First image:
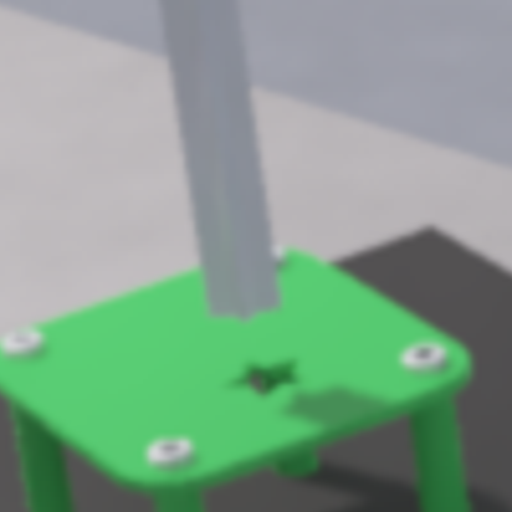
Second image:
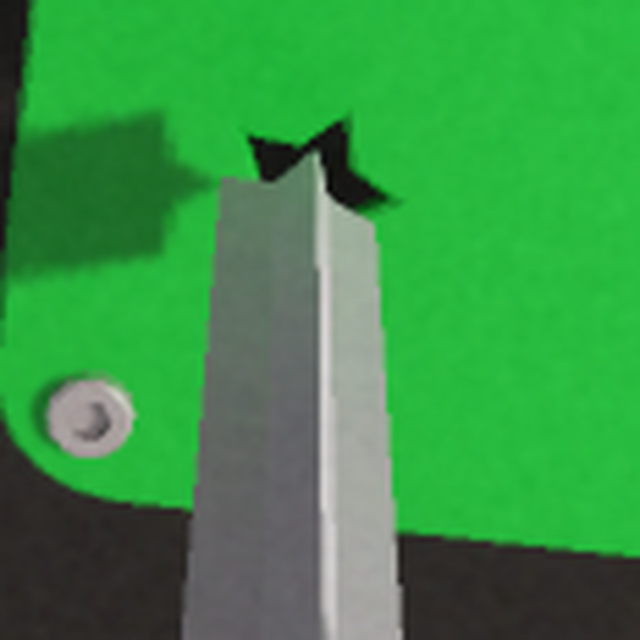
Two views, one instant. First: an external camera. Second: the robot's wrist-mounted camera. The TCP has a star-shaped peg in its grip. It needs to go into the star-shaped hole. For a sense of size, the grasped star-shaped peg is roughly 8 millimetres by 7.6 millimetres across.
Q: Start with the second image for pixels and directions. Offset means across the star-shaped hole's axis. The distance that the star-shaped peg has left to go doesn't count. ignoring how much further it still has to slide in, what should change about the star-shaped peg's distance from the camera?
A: make it farther

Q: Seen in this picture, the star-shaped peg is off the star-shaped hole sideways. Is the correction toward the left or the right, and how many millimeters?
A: Toward the right, 1 mm

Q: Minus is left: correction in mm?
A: 1 mm

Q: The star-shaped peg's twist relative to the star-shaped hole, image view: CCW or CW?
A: CCW

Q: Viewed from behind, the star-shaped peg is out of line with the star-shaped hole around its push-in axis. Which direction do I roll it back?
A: Clockwise
